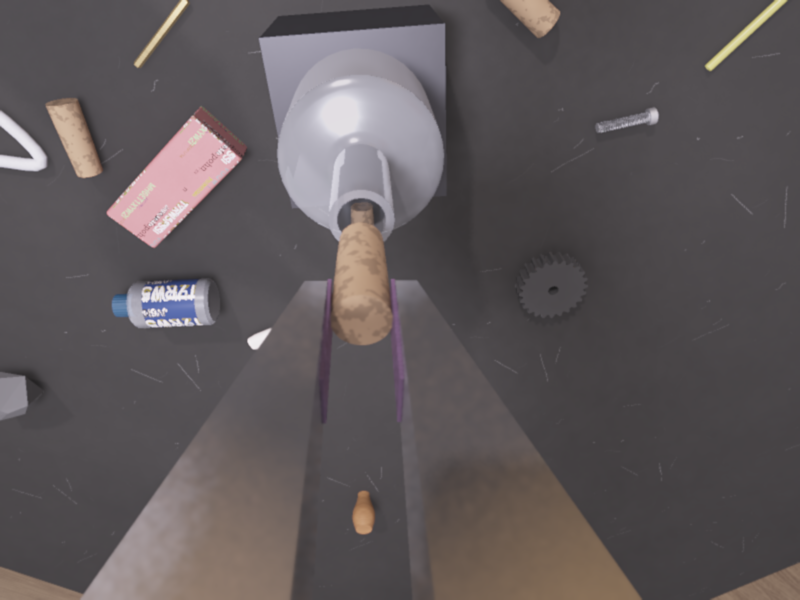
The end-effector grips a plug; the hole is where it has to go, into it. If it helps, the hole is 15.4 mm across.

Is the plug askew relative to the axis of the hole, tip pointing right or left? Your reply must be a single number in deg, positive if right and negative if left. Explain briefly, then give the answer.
Tip at (361, 242)
30 mm back along its center line: (361, 298)
If it were straight, that would be at (361, 298)
The difference has a component of 0.3 px right
At about 3.83 px/mm, that's 0.3 / 3.83 = 0.1 mm
Its tail end leans asin(0.1 / 30) = 0° that way
Answer: 0
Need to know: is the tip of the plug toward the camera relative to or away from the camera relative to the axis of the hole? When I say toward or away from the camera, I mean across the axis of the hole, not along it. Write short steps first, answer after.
Tip at (361, 242), hole at (361, 220)
Gap along the axis ≈ 6.4 mm
Pushed straight in, it lands at (361, 232)
Its miss has a component of 11.8 px away from the camera
Scale that way ≈ 2.84 px/mm
Offset = 11.8 / 2.84 = 4.2 mm
Answer: away
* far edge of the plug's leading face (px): (361, 261)
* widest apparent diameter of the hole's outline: 49 px
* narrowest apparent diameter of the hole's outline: 44 px
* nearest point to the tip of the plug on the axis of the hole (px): (361, 230)
